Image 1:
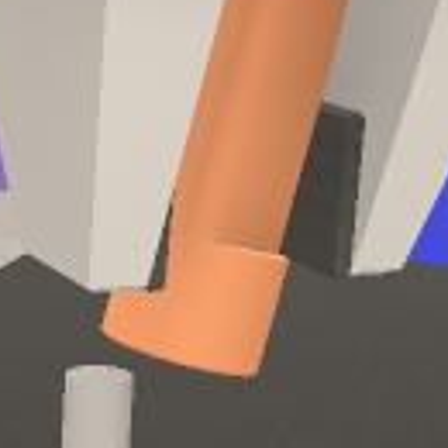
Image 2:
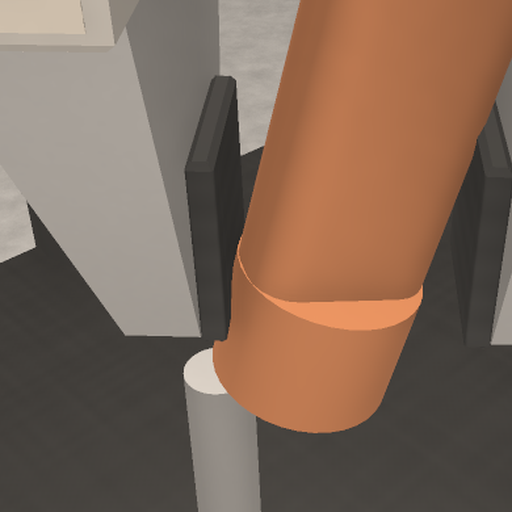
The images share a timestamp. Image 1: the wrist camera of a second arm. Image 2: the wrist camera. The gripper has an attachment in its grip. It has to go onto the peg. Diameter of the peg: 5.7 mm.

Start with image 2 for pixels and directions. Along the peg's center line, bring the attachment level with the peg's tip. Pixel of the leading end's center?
(299, 385)
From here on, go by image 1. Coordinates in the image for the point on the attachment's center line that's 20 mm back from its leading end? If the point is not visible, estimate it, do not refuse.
(242, 128)
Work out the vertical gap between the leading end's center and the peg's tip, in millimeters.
1.8
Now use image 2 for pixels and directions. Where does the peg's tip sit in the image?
(218, 370)
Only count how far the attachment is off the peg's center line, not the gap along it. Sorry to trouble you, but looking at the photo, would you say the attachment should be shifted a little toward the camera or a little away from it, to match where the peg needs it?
away
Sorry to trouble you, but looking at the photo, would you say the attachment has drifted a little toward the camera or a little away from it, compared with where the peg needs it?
toward
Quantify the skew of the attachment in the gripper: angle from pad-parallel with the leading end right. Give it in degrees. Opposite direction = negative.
-14
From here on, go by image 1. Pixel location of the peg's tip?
(99, 374)
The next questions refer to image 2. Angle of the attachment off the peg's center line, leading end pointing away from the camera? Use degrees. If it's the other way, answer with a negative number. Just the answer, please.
2
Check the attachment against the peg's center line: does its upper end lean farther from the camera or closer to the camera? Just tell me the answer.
Closer
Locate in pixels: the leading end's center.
(298, 368)
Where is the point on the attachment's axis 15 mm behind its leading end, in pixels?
(348, 213)
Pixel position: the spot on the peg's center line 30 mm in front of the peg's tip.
(190, 14)
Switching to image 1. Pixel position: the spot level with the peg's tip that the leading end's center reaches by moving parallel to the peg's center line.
(177, 373)
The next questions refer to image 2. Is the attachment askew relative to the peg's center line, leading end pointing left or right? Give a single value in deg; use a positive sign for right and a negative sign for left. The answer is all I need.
-14
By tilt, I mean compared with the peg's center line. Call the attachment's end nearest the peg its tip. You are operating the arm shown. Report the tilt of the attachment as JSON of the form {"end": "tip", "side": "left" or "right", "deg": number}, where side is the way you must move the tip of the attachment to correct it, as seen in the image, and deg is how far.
{"end": "tip", "side": "right", "deg": 14}
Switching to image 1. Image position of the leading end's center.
(178, 352)
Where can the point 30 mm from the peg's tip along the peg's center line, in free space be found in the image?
(120, 22)
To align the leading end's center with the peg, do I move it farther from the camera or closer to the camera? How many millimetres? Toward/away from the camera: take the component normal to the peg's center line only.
1.8 mm closer
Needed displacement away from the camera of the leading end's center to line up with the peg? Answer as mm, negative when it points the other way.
-1.8
